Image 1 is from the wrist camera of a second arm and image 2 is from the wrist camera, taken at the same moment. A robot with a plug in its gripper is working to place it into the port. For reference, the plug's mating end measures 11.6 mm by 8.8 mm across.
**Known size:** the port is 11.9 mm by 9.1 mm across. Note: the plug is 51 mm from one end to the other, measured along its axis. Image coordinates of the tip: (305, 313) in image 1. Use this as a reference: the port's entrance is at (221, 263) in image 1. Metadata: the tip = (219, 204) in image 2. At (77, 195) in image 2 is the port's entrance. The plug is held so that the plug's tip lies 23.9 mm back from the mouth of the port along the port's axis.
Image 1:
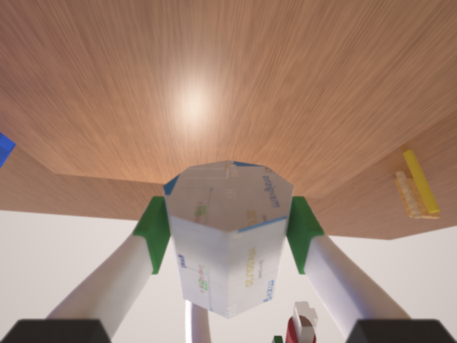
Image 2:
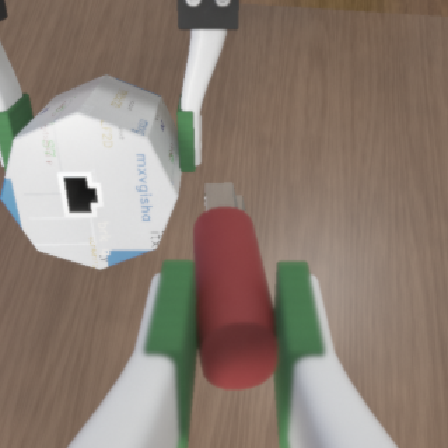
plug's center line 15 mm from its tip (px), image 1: (301, 330)
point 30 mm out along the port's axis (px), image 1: (222, 302)
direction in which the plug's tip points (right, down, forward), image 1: [-0.05, -0.89, -0.44]
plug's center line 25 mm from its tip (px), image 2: (227, 263)
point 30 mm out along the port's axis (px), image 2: (48, 252)
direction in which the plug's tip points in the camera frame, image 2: [-0.09, -0.48, 0.87]
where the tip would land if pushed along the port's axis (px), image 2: (218, 165)
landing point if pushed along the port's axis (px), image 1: (314, 281)
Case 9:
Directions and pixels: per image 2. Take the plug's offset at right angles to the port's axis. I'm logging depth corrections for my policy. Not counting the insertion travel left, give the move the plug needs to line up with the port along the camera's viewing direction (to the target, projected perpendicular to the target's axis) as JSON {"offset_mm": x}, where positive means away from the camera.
{"offset_mm": 20.9}
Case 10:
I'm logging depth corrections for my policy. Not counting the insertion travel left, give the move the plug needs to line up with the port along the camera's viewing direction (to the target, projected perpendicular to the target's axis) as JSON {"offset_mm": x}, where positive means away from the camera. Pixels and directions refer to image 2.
{"offset_mm": 20.9}
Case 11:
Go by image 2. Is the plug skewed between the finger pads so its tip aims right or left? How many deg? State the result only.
5 degrees left
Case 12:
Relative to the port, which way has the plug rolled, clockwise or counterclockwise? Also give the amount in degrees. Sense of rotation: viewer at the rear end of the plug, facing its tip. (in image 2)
0 degrees
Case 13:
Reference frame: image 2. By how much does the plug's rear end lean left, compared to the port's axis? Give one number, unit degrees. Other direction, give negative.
-3
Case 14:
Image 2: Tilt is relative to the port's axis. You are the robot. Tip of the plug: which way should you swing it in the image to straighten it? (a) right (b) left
a
